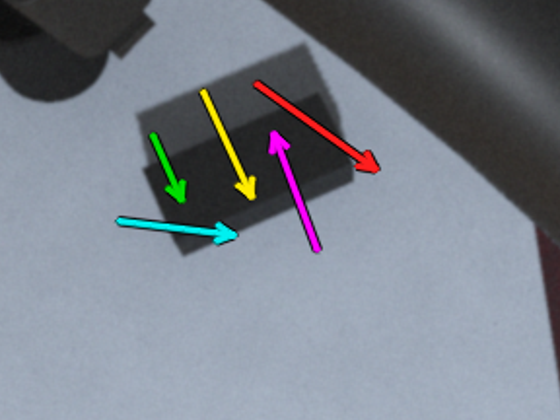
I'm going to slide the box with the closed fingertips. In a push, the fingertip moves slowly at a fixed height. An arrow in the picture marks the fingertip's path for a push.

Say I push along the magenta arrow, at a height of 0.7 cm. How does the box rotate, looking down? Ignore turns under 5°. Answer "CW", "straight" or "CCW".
CCW

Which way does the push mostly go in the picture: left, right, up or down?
up

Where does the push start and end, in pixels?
From [317, 249] to [274, 134]
